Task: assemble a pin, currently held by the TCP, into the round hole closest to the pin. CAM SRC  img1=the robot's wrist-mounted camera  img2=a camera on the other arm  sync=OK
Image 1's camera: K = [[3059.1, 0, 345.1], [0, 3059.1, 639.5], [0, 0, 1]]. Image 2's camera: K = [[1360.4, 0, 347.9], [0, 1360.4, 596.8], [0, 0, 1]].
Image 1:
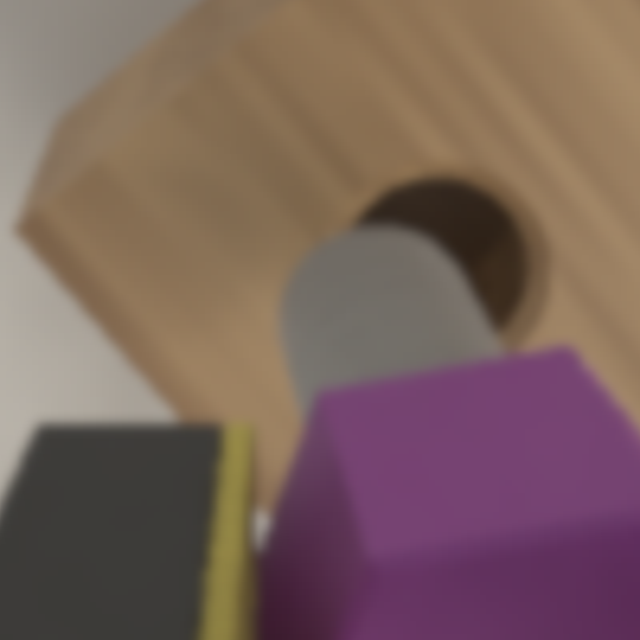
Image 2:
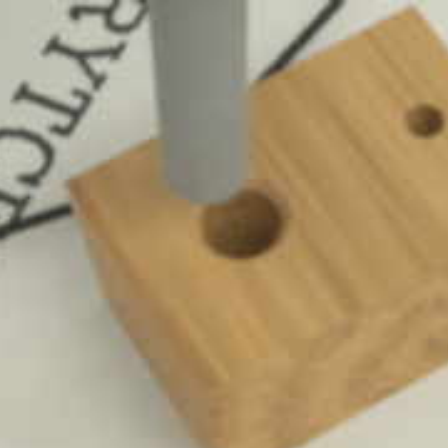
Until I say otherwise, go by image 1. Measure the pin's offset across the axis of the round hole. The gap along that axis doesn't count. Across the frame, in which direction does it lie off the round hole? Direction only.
left
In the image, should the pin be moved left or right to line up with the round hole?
Right
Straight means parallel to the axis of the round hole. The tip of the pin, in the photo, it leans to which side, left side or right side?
left
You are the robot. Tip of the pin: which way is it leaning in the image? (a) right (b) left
b
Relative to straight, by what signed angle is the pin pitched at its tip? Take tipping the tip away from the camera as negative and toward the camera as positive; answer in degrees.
-2°
